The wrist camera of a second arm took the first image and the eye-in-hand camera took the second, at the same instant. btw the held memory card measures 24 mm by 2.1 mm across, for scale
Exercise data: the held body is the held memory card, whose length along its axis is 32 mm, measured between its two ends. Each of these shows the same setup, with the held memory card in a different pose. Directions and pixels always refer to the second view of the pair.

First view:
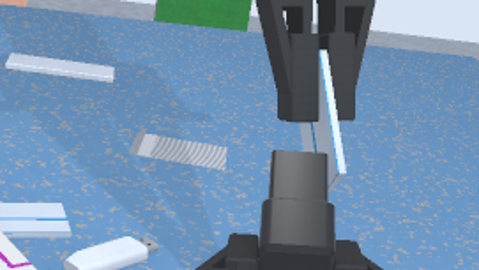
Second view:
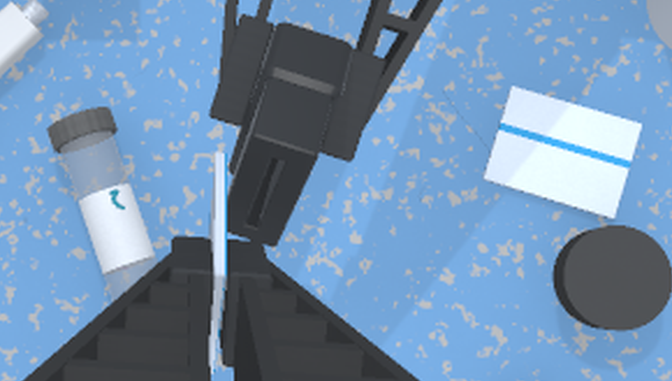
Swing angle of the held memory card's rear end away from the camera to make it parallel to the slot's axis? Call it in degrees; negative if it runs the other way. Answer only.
18

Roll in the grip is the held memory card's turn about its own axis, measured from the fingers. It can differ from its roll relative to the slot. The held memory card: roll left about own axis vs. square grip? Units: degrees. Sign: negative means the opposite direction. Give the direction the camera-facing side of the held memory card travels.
0

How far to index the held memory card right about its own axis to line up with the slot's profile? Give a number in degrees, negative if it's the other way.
8

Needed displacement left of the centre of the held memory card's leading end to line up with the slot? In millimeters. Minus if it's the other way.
-8

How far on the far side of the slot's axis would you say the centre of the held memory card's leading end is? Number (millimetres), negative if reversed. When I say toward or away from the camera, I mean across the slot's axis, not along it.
1

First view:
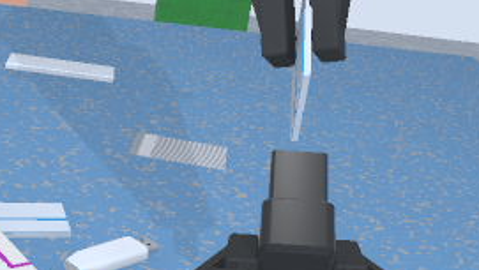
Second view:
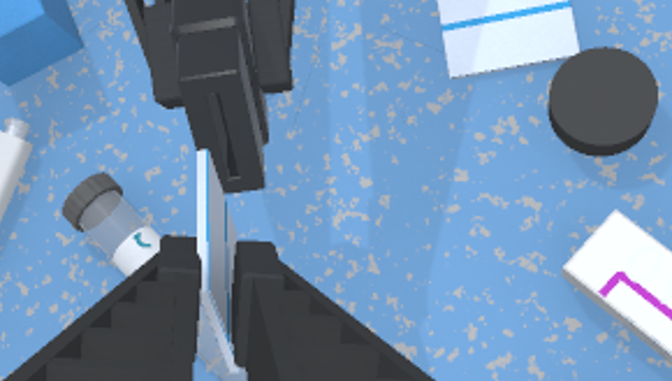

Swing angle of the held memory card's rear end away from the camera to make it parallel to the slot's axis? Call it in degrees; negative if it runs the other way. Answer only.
0

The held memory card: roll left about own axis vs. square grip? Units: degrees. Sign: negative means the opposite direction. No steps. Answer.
18

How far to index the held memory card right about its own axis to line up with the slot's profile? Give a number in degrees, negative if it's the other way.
3

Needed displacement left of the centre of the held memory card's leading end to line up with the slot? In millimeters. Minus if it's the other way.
-1

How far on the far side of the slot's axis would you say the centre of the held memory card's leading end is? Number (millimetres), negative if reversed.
-7

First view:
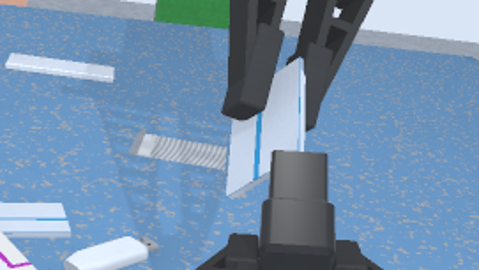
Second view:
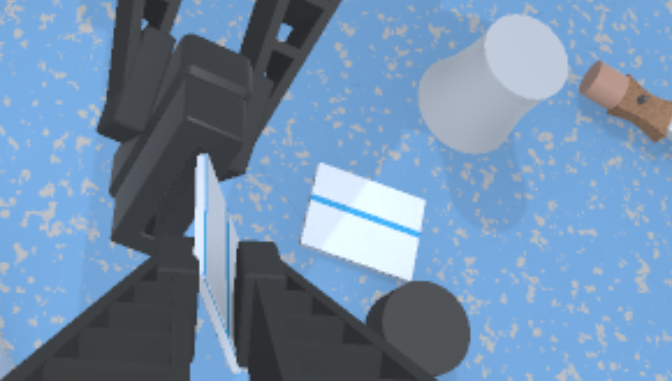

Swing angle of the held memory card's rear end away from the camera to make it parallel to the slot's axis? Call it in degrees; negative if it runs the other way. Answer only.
0

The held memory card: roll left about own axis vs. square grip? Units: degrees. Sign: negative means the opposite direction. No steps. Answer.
20

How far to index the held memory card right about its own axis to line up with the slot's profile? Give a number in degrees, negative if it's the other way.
43

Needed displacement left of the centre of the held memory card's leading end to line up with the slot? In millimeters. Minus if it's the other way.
9

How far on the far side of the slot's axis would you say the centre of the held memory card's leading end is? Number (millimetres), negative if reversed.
0

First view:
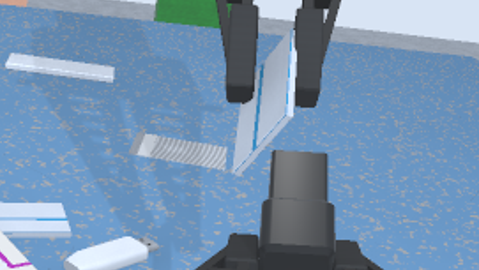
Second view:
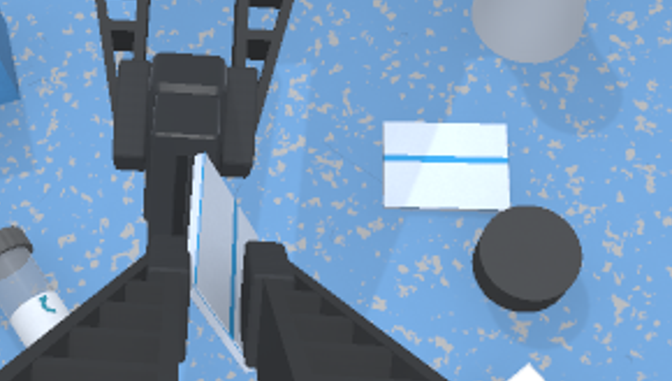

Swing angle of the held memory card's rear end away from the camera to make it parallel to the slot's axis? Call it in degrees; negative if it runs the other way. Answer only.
-5

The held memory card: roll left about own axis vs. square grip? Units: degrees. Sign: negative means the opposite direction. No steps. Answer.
29

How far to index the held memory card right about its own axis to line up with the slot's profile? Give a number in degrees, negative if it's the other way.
29

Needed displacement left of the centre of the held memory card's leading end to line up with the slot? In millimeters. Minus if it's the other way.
9

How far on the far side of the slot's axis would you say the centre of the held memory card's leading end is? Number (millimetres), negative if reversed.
-9
